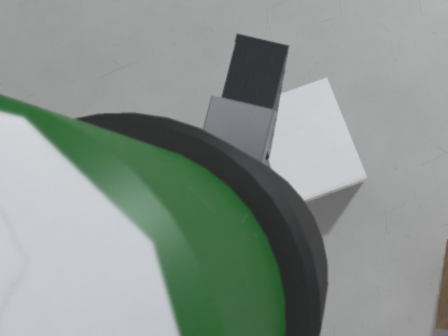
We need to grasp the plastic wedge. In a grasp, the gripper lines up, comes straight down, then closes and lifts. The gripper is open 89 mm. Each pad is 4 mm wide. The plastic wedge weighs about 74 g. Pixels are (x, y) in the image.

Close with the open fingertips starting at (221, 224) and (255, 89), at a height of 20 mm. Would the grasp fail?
Yes.
